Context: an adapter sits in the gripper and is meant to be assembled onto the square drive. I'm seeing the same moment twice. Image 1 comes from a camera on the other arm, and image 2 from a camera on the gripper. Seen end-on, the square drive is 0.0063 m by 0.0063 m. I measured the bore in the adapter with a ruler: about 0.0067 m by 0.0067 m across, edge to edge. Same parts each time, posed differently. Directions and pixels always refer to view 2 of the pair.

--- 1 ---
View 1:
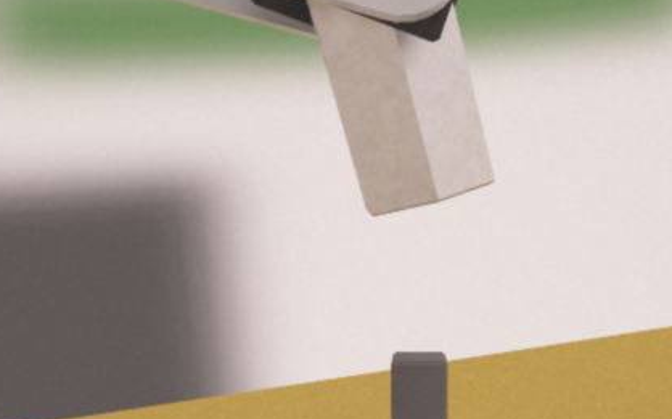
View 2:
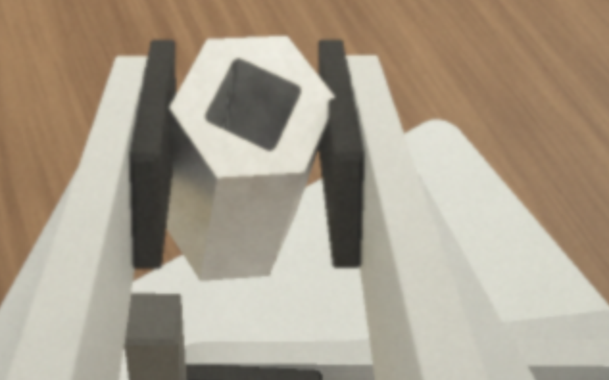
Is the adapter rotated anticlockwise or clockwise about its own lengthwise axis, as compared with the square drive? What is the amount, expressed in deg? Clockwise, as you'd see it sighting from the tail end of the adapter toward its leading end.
Clockwise, 23.5°
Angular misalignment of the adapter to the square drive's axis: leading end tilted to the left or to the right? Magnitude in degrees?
Left, 3.4°
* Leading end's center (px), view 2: (229, 218)

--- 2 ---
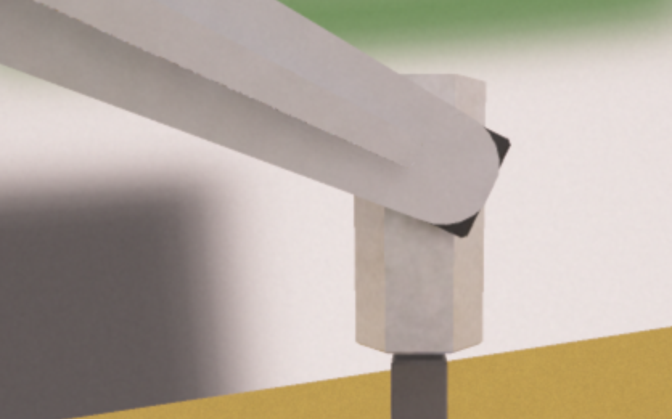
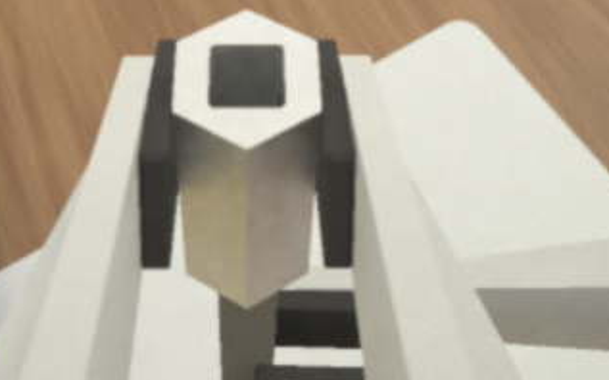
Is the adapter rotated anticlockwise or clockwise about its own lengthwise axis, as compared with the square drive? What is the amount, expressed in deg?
0.0°
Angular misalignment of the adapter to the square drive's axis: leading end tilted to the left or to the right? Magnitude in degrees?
0.0°
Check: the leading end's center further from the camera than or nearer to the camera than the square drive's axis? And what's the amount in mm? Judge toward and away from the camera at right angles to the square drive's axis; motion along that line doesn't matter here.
0.0 mm
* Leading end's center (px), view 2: (247, 241)

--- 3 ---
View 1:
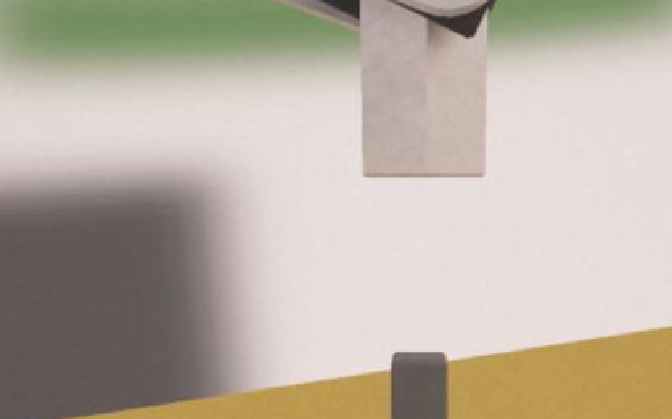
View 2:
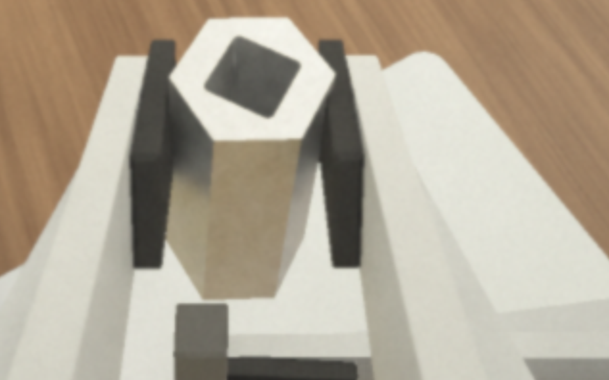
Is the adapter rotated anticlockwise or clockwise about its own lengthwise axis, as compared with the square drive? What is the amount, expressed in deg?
Clockwise, 26.6°
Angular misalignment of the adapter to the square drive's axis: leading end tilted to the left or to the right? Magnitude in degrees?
Left, 1.7°
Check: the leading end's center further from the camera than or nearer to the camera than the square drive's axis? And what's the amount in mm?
Further, 0.3 mm
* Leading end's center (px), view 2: (235, 240)
